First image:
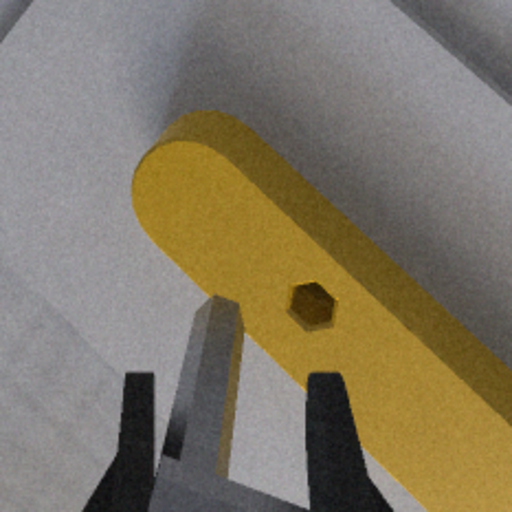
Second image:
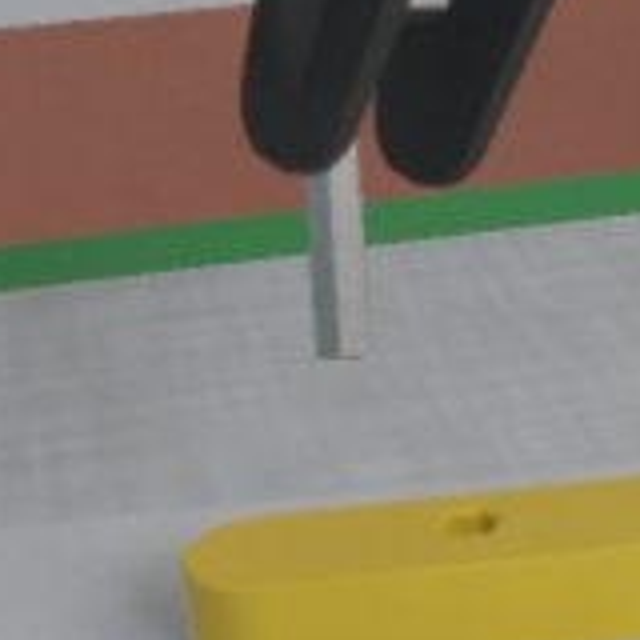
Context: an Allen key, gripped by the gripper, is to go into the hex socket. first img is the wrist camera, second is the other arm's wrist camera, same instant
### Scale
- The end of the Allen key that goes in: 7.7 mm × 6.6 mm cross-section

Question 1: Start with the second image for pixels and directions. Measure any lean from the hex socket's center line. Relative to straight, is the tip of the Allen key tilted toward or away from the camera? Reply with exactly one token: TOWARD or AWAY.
TOWARD

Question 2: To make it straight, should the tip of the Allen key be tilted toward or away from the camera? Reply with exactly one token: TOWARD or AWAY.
AWAY

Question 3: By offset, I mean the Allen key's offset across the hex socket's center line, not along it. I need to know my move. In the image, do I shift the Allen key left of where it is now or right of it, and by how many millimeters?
Right of it, 14 mm

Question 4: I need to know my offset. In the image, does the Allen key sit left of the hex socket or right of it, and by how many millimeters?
Left of it, 14 mm

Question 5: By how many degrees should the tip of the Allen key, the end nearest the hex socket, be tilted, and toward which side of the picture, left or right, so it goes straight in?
3° to the right

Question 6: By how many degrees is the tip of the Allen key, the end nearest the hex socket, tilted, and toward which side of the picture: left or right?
3° to the left

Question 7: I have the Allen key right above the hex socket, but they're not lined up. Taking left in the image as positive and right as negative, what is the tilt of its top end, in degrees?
-3°
